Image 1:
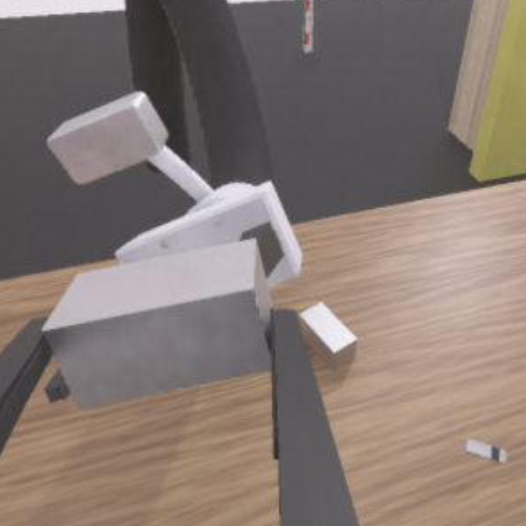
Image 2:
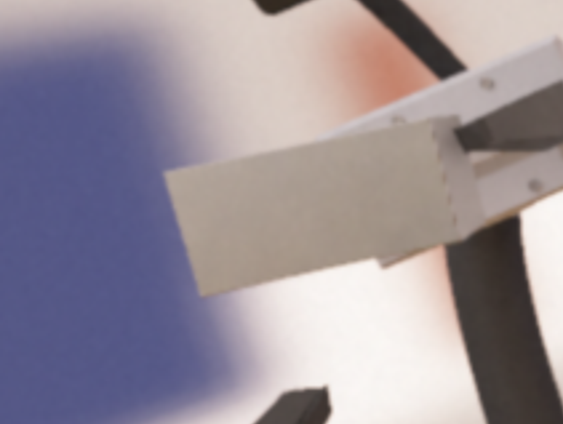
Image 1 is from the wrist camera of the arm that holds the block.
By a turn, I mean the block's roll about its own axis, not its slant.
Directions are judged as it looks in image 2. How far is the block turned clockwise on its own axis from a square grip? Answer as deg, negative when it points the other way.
11.5
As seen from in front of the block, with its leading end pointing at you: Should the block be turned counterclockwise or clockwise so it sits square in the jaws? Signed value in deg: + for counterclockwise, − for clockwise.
11.5
